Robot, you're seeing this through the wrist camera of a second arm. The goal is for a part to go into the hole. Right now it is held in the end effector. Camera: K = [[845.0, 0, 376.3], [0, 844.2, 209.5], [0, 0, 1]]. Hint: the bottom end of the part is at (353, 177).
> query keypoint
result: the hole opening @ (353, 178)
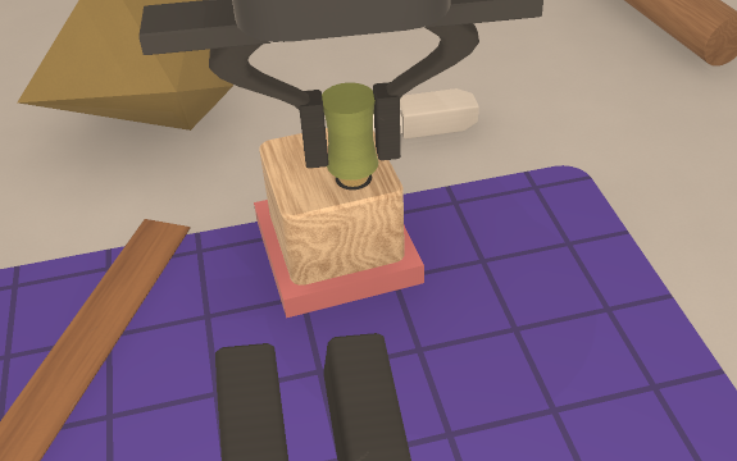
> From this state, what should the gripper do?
It's lined up and straight, so guide it straight in.
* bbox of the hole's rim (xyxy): [335, 166, 372, 190]
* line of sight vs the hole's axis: 50 deg
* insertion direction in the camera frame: [0.04, 0.74, 0.67]
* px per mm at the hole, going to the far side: 2.1
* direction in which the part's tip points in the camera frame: [0.04, 0.74, 0.67]
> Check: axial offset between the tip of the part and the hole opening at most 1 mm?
yes
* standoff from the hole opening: 0.2 mm
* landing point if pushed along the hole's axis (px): (353, 178)
